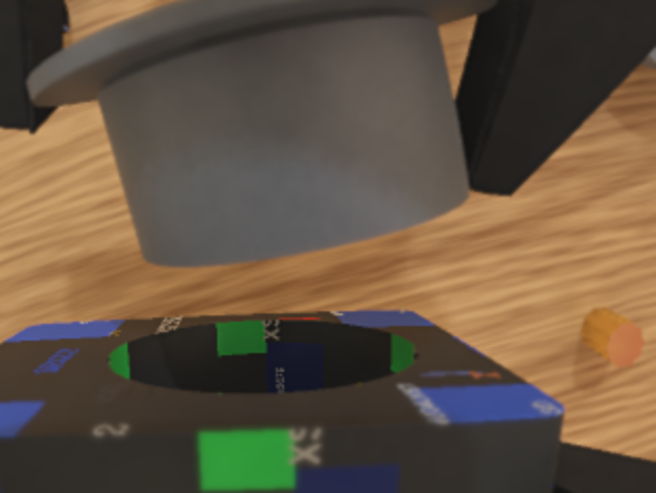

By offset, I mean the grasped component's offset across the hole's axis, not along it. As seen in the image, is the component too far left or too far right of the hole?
Too far right
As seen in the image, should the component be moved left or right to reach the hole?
Left
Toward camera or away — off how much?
6.7 mm toward the camera.
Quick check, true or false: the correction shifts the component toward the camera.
False
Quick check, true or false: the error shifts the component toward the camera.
True
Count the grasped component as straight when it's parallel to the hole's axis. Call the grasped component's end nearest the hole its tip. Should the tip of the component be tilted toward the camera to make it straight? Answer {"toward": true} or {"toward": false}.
{"toward": true}
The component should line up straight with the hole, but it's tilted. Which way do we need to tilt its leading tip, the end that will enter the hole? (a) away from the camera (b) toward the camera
b
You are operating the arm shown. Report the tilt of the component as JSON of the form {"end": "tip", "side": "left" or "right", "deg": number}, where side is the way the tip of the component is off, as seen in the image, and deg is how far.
{"end": "tip", "side": "right", "deg": 10}
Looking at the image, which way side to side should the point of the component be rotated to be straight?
Left
